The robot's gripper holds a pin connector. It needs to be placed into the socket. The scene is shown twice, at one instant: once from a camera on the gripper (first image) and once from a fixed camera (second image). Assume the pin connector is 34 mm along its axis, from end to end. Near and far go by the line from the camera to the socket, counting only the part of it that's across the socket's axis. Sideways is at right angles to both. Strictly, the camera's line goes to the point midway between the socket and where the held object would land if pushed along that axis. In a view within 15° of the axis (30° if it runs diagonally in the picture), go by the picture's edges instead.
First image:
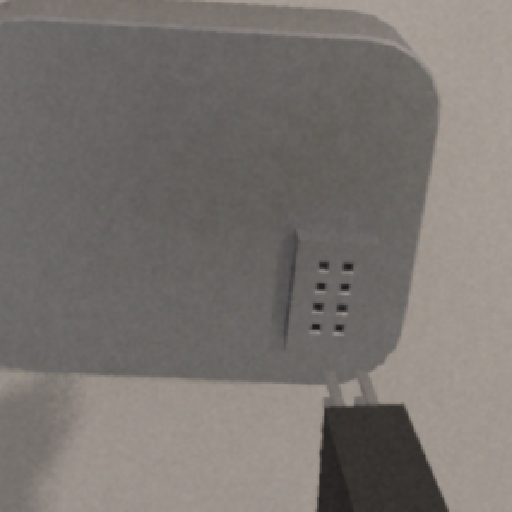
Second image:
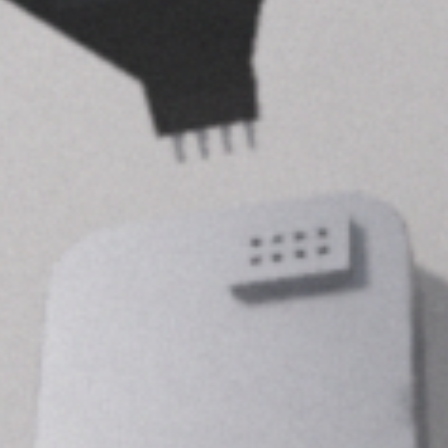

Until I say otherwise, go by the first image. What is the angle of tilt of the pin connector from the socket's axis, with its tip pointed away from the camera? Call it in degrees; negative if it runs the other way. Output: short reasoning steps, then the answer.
Tip at (342, 413)
10 mm back along its center line: (364, 484)
If it were straight, that would be at (359, 483)
The difference has a component of 1.7 px away from the camera
At about 7.89 px/mm, that's 1.7 / 7.89 = 0.2 mm
Its rear end leans asin(0.2 / 10) = 1° that way, so its tip points towards the camera
Answer: -1
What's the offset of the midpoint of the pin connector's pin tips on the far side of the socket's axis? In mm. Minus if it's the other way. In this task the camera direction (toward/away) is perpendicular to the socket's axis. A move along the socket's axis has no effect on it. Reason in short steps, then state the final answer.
The first image: tip at (342, 413), socket at (331, 298)
The second image: tip at (217, 145), socket at (289, 246)
Let g be the gap along the axis, d the offset away from the first image's camera, and s the offset to the right in the first image
s ≈ -2.4 mm
In the first image it looks 12.1 mm out along the axis: 0.57 g + 0.82 d + 0.01 s = 12.1
In the second image it looks -6.0 mm across the axis (right is positive): 0.99 d - 0.12 s = -6.0
Solving: g = 30.4 mm, d = -6.4 mm
Answer: -6.4
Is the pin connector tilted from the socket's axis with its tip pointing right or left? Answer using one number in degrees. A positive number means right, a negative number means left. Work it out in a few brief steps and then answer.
Tip at (342, 413)
10 mm back along its center line: (364, 484)
If it were straight, that would be at (359, 483)
The difference has a component of 5.0 px right
At about 10.16 px/mm, that's 5.0 / 10.16 = 0.5 mm
Its rear end leans asin(0.5 / 10) = 3° that way, so its tip points left
Answer: -3
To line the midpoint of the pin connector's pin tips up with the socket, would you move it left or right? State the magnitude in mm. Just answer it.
2.4 mm right
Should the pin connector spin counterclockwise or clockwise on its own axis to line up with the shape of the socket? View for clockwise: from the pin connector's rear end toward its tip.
clockwise
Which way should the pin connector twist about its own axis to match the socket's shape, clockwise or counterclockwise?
clockwise
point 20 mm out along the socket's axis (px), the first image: (357, 390)
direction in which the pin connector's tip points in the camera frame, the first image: [-0.06, -0.35, 0.93]
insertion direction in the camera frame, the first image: [-0.01, -0.34, 0.94]
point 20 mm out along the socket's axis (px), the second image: (265, 163)
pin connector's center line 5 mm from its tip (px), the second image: (210, 121)
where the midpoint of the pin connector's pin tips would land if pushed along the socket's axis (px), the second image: (255, 273)
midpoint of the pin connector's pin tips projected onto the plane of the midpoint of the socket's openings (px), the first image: (306, 265)
